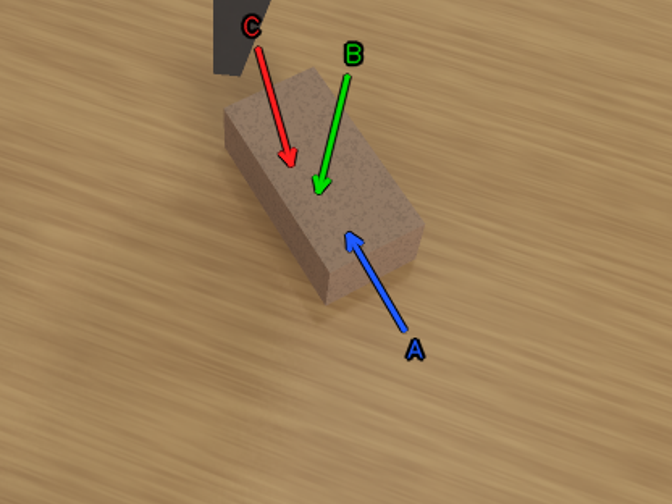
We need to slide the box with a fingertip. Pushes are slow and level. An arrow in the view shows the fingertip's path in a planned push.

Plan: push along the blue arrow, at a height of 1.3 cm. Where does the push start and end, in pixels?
From (404, 329) to (348, 234)

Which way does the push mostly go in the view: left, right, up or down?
up

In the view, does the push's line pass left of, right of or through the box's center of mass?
Through it

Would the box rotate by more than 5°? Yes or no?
No
